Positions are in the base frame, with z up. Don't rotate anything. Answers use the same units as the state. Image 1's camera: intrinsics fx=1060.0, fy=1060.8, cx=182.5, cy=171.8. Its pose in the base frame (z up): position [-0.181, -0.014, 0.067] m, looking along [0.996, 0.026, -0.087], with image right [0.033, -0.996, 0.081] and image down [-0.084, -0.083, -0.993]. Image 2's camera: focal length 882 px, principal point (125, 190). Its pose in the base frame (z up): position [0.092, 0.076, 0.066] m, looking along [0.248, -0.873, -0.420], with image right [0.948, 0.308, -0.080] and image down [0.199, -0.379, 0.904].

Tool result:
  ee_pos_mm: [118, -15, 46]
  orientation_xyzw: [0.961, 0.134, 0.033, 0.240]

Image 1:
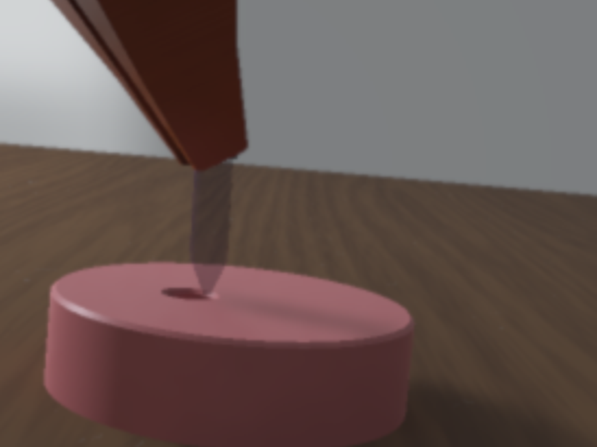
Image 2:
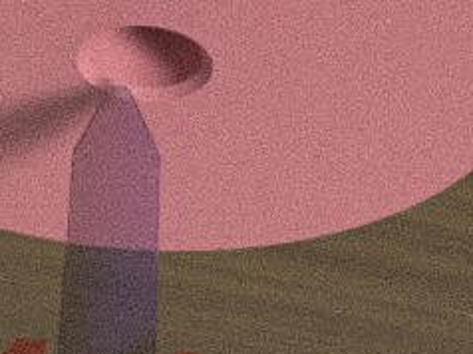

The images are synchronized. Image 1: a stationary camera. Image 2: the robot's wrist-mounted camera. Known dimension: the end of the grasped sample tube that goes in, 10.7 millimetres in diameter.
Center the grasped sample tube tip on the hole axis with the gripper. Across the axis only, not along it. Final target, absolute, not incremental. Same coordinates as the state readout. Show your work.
Now at [118, -15, 46]
Move by [2, 5, 0]
x: 118 + 2 = 120
y: -15 + 5 = -10
z: 46 + 0 = 46
Final answer: [120, -10, 46]
